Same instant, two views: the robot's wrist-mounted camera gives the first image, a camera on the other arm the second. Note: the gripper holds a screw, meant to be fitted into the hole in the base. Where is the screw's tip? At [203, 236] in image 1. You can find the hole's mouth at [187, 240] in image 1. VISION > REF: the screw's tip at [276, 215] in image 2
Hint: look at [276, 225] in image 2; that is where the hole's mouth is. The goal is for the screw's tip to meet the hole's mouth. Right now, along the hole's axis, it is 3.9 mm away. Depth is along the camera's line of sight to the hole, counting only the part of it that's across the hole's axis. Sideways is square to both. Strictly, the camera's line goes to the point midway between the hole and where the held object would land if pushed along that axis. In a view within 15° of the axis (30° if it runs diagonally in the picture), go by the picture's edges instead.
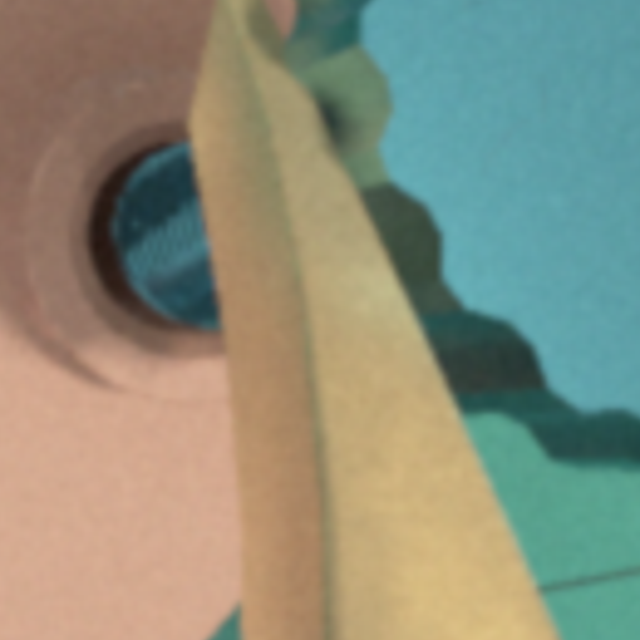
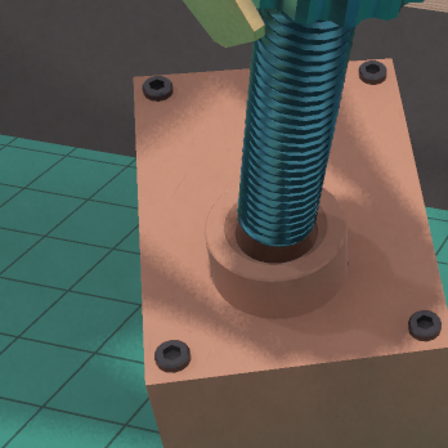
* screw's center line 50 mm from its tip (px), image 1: [421, 172]
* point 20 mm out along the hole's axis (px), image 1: [259, 274]
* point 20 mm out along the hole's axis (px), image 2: [268, 156]
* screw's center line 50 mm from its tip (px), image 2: [300, 53]
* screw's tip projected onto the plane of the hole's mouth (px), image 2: [278, 228]
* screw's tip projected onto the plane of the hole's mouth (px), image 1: [190, 230]
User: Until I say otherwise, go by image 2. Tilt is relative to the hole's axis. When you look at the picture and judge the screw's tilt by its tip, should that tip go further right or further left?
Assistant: The tip should go further right.
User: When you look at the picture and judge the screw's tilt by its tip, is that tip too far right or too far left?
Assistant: The tip is too far left.
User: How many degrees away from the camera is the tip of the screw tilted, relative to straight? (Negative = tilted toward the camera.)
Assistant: 10°
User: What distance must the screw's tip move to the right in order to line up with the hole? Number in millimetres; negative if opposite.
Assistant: -0.4
